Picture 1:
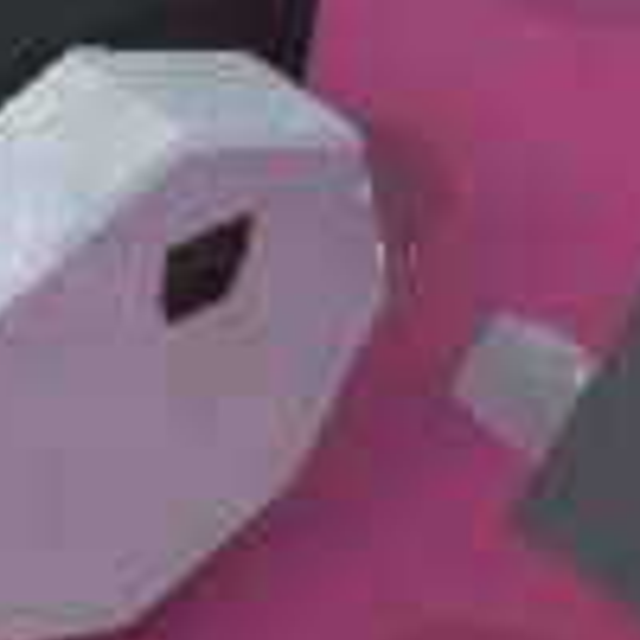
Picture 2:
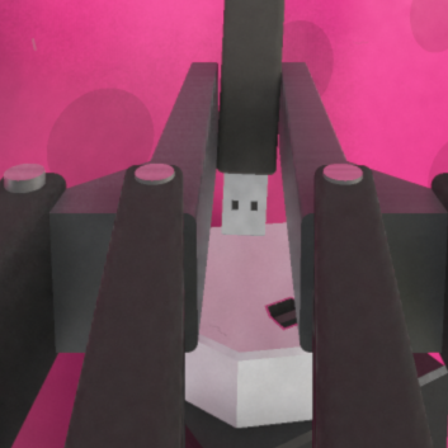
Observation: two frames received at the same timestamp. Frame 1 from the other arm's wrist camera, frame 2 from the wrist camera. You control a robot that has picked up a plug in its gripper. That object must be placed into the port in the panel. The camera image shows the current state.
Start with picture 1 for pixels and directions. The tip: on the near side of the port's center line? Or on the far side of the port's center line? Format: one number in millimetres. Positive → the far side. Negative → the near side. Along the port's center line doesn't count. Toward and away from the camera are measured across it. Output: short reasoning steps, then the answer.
Picture 1: tip at x=496, y=357, port at x=203, y=271
Picture 2: tip at x=243, y=227, port at x=290, y=311
Let g be the gap along the axis, d the offset away from picture 1's camera, and s the offset downward in picture 1
s ≈ -8.2 mm
In picture 1 it looks 21.5 mm out along the axis: 0.84 g + 0.54 d + 0.01 s = 21.5
In picture 2 it looks -9.3 mm across the axis (right is positive): -0.99 d + 0.17 s = -9.3
Solving: g = 20.6 mm, d = 8.0 mm
Final answer: 8.0
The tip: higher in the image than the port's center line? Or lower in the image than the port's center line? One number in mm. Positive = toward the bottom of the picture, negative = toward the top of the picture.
-8.2
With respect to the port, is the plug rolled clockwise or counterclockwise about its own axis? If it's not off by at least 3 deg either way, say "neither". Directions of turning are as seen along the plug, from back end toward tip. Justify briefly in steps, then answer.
Across its tip, its midline runs from x=467, y=396 to x=525, y=318
Matched to the port, that would run from x=485, y=392 to x=507, y=322
So it's rolled about 32° clockwise
Final answer: clockwise
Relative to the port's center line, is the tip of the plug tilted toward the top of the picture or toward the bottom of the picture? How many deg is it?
4 deg up
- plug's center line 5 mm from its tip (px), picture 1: x=541, y=396
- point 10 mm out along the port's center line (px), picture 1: x=289, y=339
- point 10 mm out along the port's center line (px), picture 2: x=291, y=264
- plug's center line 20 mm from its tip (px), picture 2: x=248, y=123
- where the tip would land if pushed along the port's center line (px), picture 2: x=241, y=329
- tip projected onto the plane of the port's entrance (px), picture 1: x=311, y=221
